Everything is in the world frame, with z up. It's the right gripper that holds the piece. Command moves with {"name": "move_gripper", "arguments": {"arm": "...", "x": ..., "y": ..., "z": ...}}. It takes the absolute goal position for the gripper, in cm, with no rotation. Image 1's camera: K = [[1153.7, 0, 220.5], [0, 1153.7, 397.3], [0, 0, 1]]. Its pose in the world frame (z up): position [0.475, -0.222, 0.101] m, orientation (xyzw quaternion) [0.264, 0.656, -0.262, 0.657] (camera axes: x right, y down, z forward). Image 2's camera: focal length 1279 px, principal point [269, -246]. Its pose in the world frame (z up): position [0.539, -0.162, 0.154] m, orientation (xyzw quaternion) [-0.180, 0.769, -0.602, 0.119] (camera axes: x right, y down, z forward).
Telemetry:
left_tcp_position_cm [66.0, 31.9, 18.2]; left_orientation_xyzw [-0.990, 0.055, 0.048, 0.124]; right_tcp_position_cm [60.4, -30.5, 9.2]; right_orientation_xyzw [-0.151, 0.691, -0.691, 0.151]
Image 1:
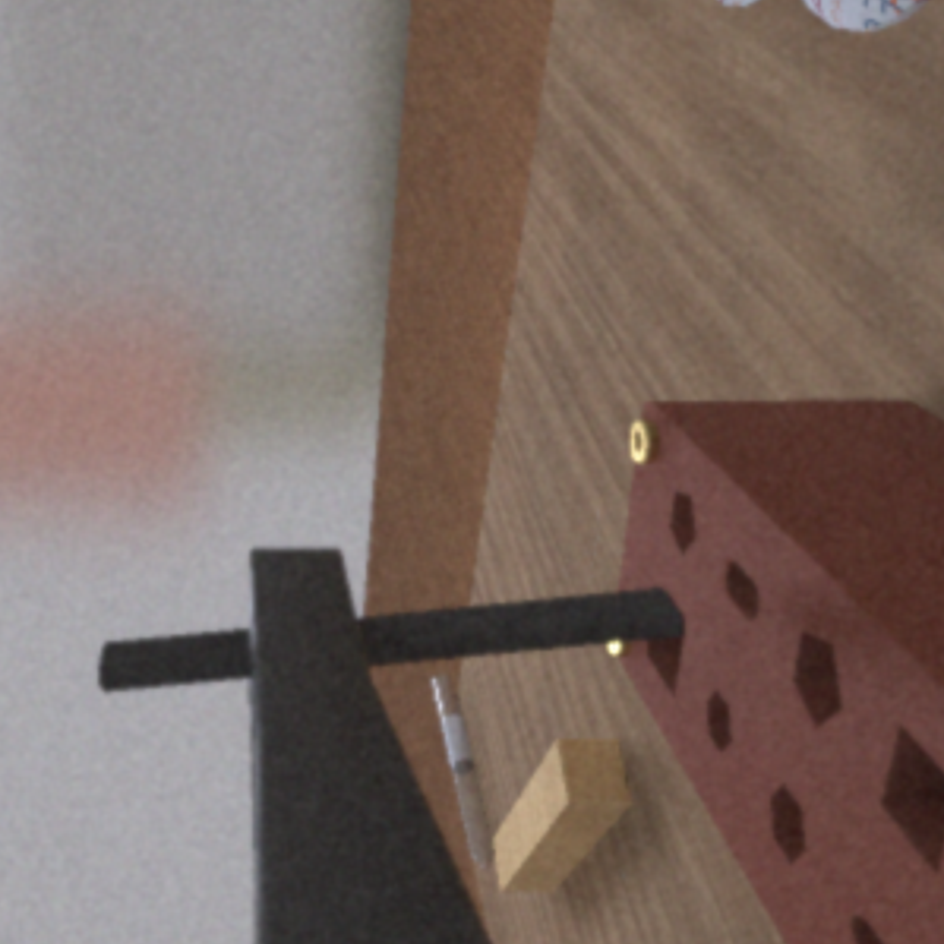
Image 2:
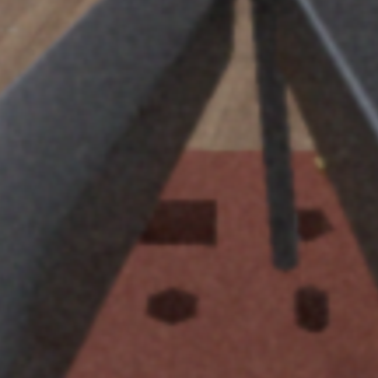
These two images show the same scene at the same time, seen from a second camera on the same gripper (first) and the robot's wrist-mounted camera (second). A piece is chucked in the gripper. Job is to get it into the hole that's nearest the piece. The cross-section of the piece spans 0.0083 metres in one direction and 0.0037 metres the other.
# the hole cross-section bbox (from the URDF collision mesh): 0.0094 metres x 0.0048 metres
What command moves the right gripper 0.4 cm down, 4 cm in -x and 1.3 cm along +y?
{"name": "move_gripper", "arguments": {"arm": "right", "x": 56.4, "y": -29.2, "z": 8.8}}
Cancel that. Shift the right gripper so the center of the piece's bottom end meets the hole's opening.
{"name": "move_gripper", "arguments": {"arm": "right", "x": 60.0, "y": -30.5, "z": 8.5}}
